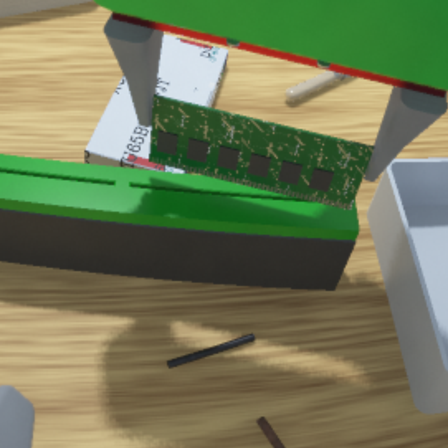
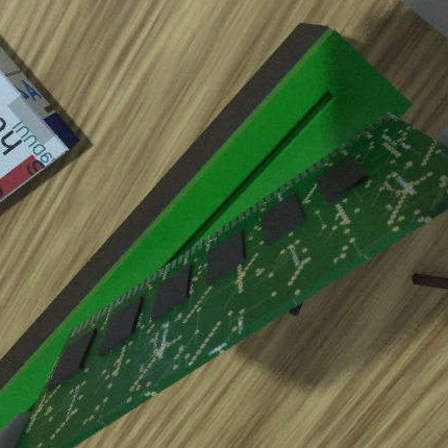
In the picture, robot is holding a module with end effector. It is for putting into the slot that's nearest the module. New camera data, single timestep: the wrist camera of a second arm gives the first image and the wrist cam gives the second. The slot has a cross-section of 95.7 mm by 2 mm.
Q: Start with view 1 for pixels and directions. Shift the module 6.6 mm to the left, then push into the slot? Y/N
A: No. Turn the module 12° anticlockwise, as seen from its back end. Then make that move, and push it straight in.
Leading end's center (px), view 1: (249, 185)
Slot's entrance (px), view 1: (233, 194)
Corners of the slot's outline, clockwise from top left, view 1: (134, 183), (328, 199), (328, 202), (134, 186)
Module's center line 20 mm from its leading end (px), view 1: (255, 156)
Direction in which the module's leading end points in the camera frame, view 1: [-0.13, 0.77, 0.63]
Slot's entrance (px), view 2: (202, 231)
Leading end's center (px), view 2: (221, 230)
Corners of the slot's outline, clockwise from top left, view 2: (322, 98), (328, 103), (98, 346), (93, 342)
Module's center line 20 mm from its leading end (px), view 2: (220, 275)
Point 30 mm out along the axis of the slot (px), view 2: (195, 298)
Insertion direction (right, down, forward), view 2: [-0.01, -0.27, 0.96]
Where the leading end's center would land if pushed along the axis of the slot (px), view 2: (221, 216)
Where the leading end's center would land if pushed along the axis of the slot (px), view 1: (246, 196)
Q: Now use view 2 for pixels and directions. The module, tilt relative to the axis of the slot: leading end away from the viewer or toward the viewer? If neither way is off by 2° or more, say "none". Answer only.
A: none
